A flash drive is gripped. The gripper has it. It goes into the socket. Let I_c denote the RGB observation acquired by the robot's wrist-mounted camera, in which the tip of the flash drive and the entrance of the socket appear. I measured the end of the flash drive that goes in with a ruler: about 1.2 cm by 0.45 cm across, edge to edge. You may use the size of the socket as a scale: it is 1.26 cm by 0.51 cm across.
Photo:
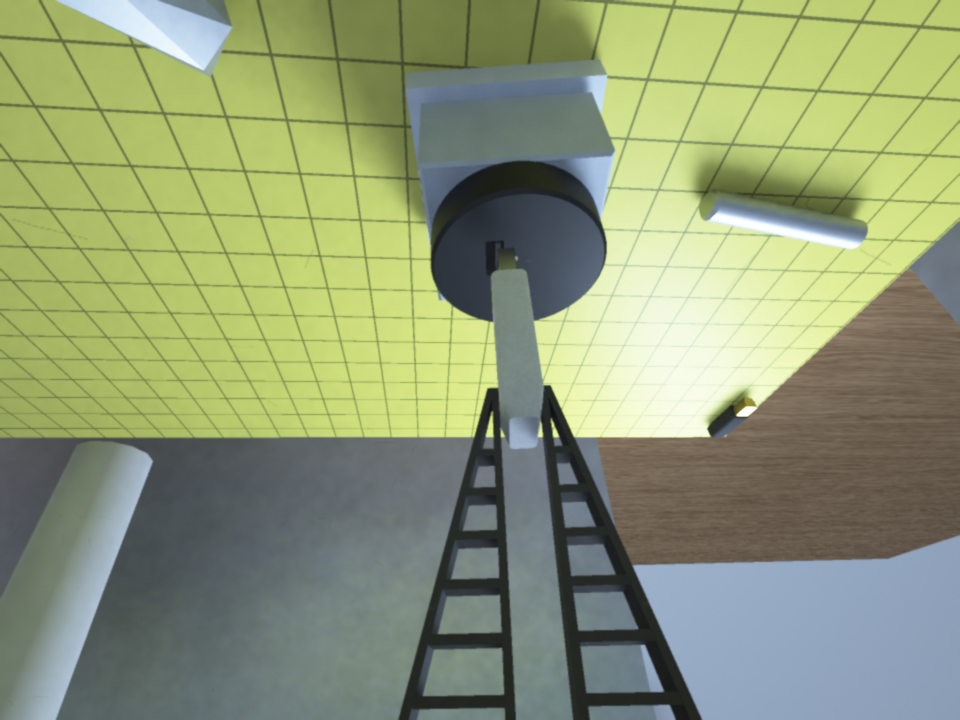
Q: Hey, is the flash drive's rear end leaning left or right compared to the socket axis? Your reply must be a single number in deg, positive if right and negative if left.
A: 0
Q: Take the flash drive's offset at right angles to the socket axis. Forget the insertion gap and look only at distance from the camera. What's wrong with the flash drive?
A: Too close to the camera.
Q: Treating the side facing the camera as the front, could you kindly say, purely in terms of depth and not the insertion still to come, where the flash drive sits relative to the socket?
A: In front of it
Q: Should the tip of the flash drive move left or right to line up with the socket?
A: Left
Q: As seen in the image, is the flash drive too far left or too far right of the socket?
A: Too far right
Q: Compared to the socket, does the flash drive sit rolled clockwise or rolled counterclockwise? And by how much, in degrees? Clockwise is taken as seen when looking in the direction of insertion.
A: 1° counterclockwise
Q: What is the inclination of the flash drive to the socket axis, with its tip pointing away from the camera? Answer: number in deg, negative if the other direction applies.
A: +4
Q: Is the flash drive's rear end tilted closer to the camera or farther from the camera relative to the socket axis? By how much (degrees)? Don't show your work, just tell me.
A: 4° closer
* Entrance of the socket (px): (495, 258)
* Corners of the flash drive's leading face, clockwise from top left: (496, 248), (514, 247), (514, 283), (497, 284)
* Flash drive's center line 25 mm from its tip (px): (513, 334)
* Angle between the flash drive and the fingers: 4°
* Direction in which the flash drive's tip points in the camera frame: [-0.02, -0.76, 0.64]
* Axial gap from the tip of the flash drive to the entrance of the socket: 7 mm
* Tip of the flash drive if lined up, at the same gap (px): (496, 277)
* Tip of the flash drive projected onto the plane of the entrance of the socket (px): (503, 247)
